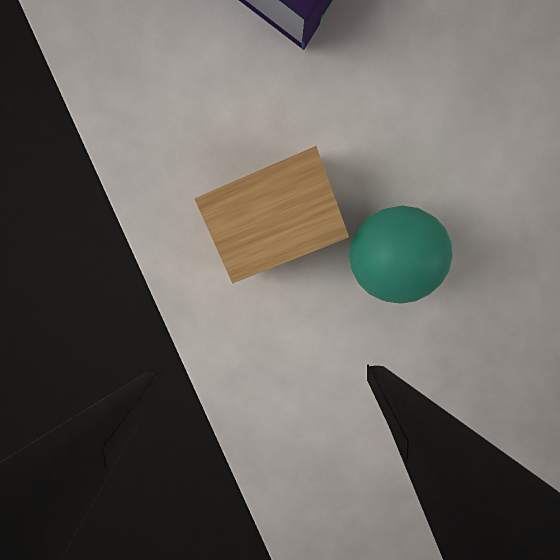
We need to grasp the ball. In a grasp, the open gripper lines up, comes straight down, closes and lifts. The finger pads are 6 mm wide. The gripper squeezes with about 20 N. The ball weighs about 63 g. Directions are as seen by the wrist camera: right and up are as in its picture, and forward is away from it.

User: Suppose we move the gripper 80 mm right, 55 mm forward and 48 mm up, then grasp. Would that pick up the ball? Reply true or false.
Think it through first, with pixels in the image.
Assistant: Open fingertips: (344, 259) and (487, 254)
Their height above the table: 51 mm
Way in: clear.
The fingers overlap it by 7 mm from their tips.
They meet a corner or a slope.
That's too steep for friction to hold.
Answer: false
